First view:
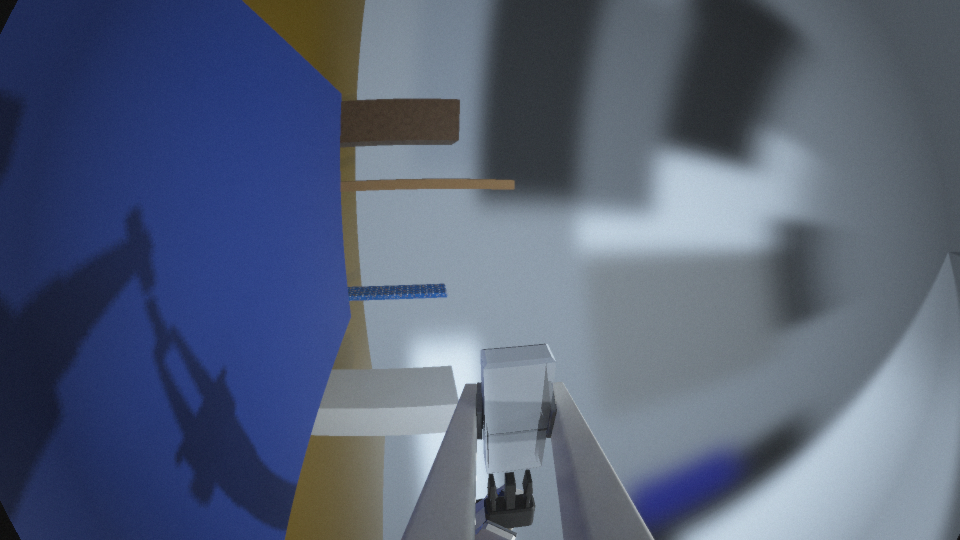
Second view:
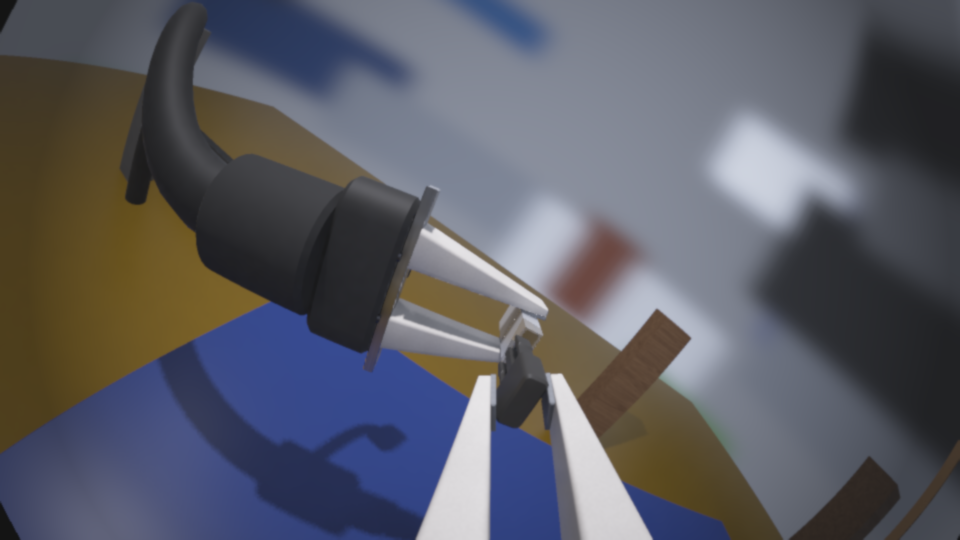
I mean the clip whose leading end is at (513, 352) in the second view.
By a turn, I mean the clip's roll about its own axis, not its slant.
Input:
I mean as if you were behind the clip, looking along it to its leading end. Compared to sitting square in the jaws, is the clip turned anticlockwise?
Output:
no
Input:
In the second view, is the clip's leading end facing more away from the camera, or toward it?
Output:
away
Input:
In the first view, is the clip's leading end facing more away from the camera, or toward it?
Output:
toward
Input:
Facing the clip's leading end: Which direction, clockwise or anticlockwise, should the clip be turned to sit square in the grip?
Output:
clockwise
